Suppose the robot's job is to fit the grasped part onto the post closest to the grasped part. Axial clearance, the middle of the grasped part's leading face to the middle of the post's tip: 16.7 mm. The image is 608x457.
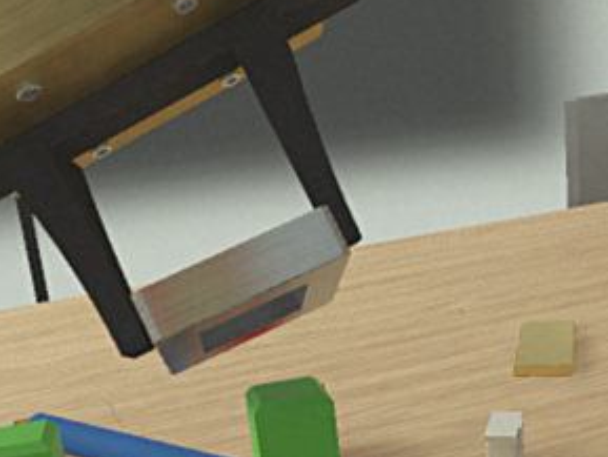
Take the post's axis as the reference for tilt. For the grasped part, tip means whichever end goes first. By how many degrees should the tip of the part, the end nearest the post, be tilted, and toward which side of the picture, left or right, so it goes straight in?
18.3° to the left

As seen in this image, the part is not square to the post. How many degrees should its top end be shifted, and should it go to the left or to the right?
18.3 degrees, to the right

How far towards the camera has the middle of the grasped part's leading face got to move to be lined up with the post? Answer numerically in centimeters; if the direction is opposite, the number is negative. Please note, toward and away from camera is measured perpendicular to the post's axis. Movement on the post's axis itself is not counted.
-0.52

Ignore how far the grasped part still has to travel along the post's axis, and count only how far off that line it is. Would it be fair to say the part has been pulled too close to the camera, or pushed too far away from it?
pulled

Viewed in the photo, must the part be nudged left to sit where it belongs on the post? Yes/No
No

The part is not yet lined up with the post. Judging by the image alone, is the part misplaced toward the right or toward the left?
Toward the left

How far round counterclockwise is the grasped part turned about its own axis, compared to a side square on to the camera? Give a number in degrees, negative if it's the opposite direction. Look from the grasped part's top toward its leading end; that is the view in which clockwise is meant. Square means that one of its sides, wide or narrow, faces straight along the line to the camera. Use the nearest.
5.6

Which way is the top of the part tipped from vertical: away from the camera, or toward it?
away

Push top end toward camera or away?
toward

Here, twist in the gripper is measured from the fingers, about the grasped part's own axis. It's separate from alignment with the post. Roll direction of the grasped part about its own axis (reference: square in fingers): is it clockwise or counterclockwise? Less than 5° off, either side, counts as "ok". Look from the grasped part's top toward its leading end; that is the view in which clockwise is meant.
counterclockwise
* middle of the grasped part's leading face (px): (253,320)
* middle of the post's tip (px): (286,388)
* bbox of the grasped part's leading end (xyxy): [153, 251, 353, 377]
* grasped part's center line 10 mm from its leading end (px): (232,276)
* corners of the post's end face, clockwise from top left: (252,385), (310,375), (322,392), (260,403)
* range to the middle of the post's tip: 19.3 cm
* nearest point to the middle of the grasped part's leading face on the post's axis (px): (276,311)
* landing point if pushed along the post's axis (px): (264,399)
